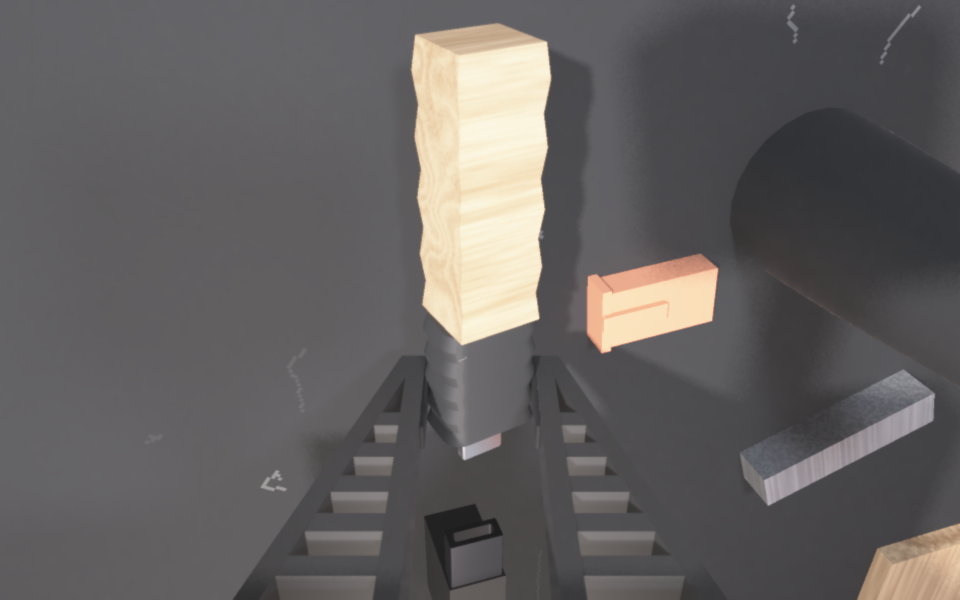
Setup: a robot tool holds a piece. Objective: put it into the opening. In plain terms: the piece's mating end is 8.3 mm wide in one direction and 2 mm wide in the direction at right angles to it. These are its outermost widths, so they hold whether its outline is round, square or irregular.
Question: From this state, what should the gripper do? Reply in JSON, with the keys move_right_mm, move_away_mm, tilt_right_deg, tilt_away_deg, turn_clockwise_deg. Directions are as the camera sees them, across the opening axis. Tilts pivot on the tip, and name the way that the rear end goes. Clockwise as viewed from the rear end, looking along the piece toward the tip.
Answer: {"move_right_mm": -1.3, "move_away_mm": 3.4, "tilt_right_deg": 0, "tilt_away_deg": 0, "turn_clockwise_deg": 12}
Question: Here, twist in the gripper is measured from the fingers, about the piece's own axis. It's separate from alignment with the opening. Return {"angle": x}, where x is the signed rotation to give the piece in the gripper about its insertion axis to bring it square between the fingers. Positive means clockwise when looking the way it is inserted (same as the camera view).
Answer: {"angle": 30.4}
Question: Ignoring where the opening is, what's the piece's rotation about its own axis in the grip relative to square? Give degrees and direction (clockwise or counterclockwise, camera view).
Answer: 30.4° counterclockwise
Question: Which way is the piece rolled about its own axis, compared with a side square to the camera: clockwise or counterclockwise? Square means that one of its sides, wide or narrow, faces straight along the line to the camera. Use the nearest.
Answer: Counterclockwise
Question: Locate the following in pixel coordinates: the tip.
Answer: (480, 449)
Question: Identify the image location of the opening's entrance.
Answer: (473, 532)
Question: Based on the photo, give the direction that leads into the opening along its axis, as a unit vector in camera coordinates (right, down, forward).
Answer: [0.00, 0.85, 0.53]
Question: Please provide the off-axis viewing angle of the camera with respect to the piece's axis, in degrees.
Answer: 46.9°
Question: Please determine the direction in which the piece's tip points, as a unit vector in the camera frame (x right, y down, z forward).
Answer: [0.00, 0.85, 0.53]
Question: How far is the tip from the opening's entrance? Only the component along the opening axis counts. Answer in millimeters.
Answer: 25.9 mm
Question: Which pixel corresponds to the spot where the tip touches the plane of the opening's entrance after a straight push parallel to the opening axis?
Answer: (479, 546)
